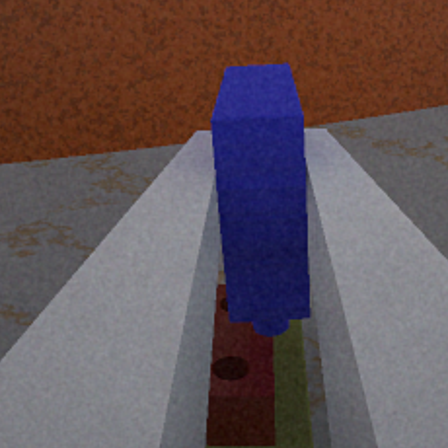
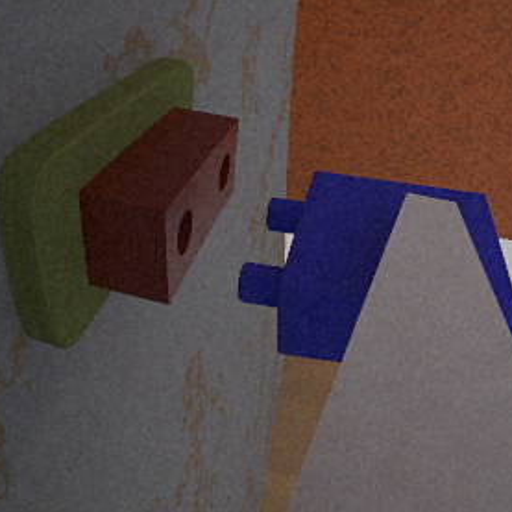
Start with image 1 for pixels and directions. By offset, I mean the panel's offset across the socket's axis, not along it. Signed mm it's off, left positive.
-9.6 mm
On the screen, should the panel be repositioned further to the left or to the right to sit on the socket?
It should be repositioned further to the left.
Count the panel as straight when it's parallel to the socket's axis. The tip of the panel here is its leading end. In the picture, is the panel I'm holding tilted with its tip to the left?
No
